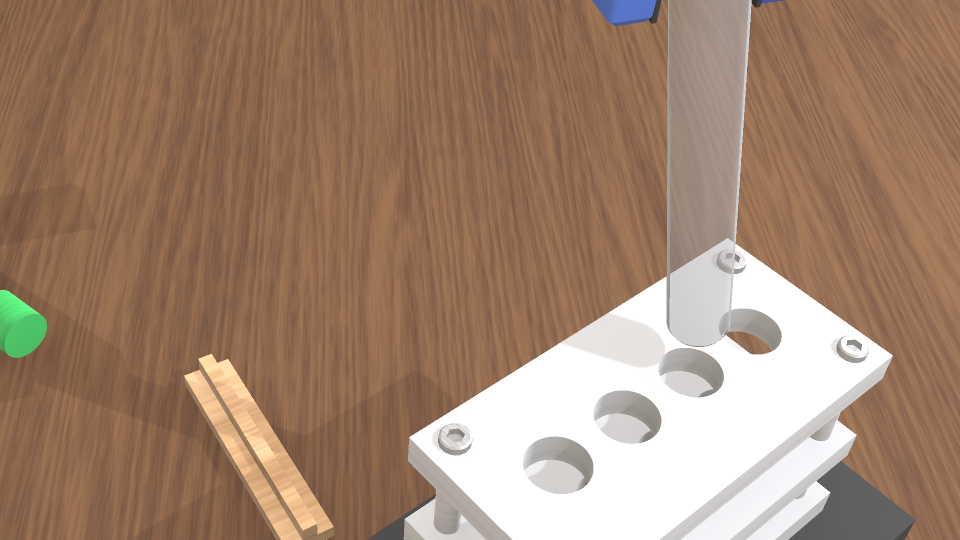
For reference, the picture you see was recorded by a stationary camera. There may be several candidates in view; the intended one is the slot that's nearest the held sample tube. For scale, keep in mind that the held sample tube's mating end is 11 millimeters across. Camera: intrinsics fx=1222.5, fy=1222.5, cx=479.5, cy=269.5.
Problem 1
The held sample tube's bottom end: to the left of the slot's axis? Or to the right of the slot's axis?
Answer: left

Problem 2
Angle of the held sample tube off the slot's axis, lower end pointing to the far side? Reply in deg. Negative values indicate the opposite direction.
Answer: 8

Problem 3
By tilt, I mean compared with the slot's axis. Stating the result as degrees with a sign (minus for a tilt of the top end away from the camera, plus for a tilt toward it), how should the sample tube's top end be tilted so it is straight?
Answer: -8°

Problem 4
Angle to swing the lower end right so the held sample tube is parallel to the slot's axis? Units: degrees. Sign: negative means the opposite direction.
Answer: -9

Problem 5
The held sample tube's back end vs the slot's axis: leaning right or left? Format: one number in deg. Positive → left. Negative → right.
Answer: 9

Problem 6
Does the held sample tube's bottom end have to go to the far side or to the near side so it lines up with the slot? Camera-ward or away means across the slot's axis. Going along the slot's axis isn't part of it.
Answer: near side

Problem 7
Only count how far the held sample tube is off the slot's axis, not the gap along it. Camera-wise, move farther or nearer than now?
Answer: Nearer

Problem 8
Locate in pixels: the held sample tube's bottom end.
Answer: (698, 324)

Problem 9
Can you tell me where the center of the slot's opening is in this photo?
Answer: (691, 372)

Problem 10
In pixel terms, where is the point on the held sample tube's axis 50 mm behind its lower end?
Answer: (705, 108)

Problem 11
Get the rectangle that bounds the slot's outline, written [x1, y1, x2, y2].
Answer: [658, 347, 723, 397]

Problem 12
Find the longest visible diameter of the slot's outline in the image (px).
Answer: 67 px

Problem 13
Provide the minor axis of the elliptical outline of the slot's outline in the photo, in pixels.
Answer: 47 px

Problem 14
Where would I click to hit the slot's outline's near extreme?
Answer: (684, 395)

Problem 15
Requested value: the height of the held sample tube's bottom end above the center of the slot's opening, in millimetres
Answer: 11 mm

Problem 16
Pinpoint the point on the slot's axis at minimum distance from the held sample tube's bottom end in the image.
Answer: (703, 331)

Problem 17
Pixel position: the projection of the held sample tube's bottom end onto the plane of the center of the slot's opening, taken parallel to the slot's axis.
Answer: (686, 365)
